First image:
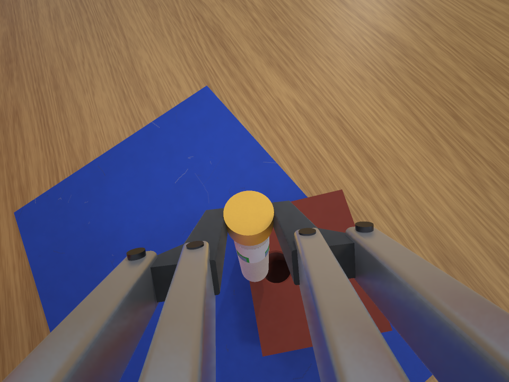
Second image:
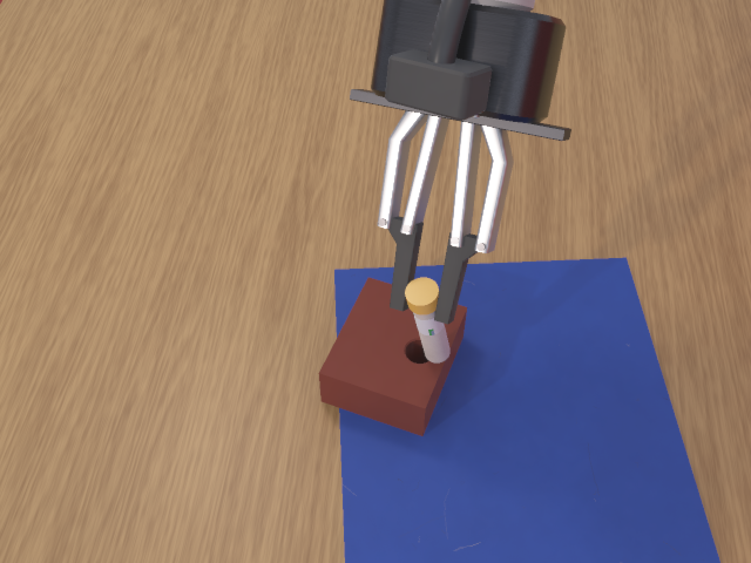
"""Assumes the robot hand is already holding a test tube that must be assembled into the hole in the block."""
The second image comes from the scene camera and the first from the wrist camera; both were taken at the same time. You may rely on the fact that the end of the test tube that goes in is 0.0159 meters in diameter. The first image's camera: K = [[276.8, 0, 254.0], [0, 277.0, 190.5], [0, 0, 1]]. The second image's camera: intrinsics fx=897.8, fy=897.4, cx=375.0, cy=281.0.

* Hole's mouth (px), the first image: (276, 267)
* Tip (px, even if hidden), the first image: (254, 268)
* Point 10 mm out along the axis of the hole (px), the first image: (274, 264)
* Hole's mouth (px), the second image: (419, 350)
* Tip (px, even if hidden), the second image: (437, 352)
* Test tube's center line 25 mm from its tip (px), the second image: (432, 332)
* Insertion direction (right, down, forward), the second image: [0.00, 0.63, 0.77]
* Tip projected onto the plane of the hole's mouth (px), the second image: (437, 357)
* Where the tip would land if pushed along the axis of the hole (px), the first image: (256, 269)
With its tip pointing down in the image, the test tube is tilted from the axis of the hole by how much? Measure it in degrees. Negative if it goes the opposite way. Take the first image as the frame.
+10
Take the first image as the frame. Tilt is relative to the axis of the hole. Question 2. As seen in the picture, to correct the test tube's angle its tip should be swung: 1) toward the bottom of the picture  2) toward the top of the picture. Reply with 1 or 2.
2
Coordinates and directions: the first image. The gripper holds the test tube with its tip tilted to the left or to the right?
The tip is tilted to the left.
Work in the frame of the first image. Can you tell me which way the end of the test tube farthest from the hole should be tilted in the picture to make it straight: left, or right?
Left
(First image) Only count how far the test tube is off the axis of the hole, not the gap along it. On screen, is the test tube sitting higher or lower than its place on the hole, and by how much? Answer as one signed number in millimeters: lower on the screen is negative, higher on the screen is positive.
-1.3 mm
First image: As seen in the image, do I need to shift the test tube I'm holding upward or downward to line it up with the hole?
upward
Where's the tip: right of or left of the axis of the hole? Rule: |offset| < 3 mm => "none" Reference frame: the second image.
Right
